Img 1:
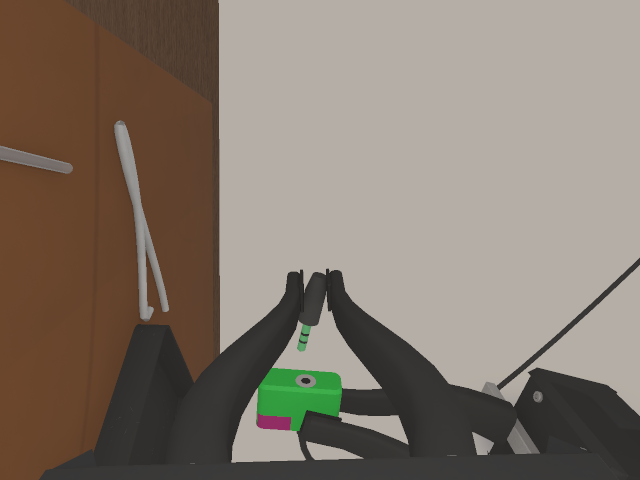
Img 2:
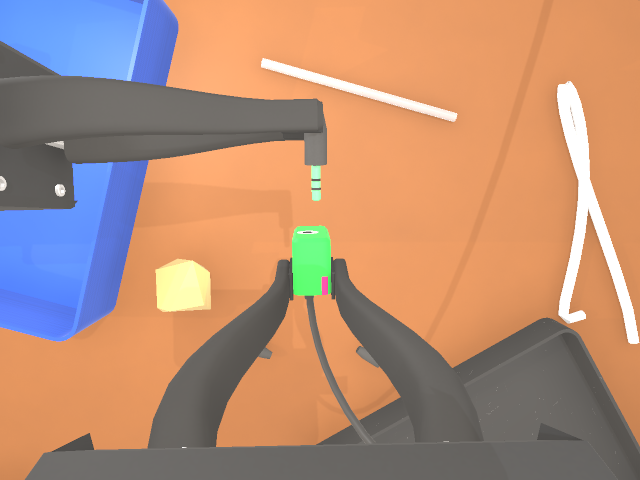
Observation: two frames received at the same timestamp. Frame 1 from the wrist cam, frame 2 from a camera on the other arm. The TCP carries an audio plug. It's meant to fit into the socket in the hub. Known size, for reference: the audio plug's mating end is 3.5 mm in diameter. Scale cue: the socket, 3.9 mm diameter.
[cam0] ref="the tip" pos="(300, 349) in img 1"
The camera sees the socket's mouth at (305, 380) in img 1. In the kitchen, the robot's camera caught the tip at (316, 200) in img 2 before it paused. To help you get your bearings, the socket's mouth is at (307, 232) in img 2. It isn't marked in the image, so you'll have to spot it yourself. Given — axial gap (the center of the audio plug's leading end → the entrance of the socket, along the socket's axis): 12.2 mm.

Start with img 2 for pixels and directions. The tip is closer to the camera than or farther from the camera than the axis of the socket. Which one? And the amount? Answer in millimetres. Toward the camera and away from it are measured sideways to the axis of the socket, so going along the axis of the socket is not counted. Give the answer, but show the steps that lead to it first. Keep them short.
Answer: Img 2: tip at (316, 200), socket at (307, 232)
Img 1: tip at (300, 349), socket at (305, 380)
Let g be the gap along the axis, d the offset away from img 2's camera, and s the offset to the right in img 2
s ≈ 3.7 mm
In img 2 it looks 12.5 mm out along the axis: 0.99 g + 0.15 d = 12.5
In img 1 it looks -3.4 mm across the axis (right is positive): -1.0 d - 0.06 s = -3.4
Solving: g = 12.1 mm, d = 3.2 mm
Answer: Farther, 3.2 mm
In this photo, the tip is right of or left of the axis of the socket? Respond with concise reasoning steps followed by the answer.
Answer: Tip at (316, 200), socket at (307, 232)
Gap along the axis ≈ 12.2 mm
Pushed straight in, it lands at (316, 230)
Its miss has a component of 9.3 px right
Scale that way ≈ 2.54 px/mm
Offset = 9.3 / 2.54 = 3.7 mm
Answer: Right
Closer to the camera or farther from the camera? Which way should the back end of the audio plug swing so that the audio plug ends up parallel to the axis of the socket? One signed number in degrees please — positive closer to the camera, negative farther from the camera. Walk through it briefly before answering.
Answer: If it were straight, the audio plug would be seen about 85° from end-on
It's seen about 78° from end-on
Its back end leans 85 - 78 = 7° closer to the camera, so its tip points farther from the camera
Answer: -7
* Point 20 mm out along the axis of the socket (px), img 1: (310, 338)
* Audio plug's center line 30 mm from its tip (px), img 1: (317, 284)
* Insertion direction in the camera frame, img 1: [-0.09, 0.94, 0.32]
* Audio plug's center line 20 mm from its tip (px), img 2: (315, 148)
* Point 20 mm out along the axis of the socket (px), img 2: (306, 180)
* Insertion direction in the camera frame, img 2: [0.02, 0.98, 0.18]
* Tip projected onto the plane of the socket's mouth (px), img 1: (298, 374)
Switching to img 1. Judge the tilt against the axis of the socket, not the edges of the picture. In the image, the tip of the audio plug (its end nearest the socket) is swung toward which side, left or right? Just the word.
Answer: left
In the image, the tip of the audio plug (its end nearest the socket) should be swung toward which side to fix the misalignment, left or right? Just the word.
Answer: right
